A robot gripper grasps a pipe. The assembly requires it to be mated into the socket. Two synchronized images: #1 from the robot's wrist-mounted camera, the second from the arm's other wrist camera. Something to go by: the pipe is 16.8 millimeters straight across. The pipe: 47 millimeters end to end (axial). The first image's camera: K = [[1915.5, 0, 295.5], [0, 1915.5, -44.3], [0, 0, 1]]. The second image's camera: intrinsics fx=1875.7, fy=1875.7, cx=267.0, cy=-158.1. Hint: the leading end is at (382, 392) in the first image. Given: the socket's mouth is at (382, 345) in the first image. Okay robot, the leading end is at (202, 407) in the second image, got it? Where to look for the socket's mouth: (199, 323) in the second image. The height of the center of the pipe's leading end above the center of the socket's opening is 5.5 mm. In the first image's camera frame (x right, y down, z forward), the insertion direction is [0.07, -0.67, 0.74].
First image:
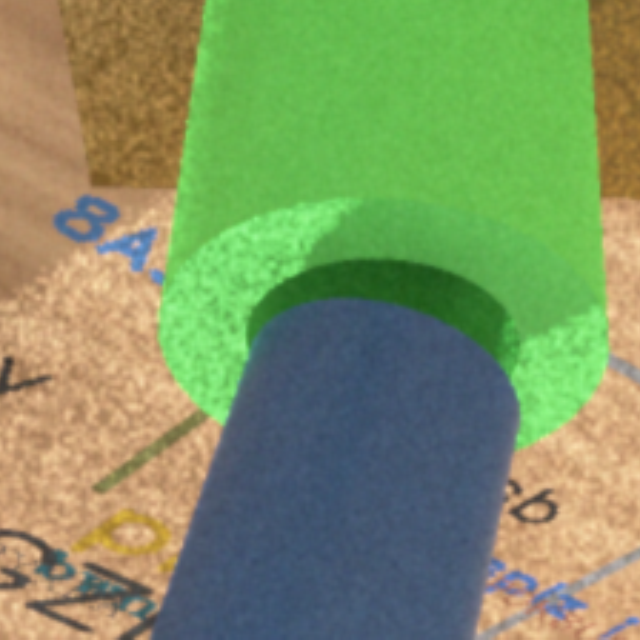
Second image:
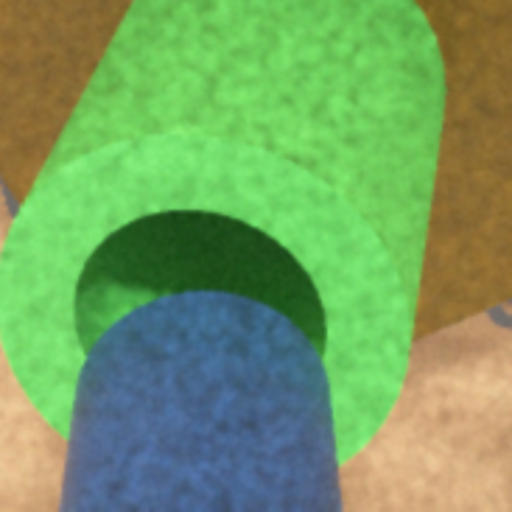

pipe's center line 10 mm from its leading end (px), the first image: (343, 534)
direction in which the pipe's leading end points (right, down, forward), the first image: [0.25, -0.63, 0.74]
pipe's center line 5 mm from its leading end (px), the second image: (202, 452)
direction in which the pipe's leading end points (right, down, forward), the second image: [-0.02, -0.27, 0.96]
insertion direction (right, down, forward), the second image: [0.15, -0.33, 0.93]
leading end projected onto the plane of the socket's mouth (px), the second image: (218, 357)
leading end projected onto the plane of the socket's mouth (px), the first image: (385, 317)
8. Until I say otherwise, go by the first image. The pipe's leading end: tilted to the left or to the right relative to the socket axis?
right
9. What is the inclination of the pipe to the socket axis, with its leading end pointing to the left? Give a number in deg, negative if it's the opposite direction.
-10.8
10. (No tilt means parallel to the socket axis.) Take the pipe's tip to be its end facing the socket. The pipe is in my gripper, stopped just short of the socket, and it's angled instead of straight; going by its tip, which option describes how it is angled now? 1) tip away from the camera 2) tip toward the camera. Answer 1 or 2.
1
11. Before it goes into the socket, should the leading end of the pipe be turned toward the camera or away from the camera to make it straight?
toward
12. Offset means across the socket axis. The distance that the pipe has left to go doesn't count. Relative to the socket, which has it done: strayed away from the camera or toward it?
toward
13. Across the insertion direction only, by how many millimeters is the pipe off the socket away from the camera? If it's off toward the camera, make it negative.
-2.9 mm
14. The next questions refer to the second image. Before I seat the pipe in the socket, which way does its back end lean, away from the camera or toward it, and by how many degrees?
Toward the camera, by 6.5 degrees.
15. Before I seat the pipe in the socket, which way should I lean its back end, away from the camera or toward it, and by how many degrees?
Away from the camera, by 6.5 degrees.
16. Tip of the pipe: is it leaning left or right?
Left.
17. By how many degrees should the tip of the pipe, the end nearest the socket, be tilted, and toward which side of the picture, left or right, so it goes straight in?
8.8° to the right
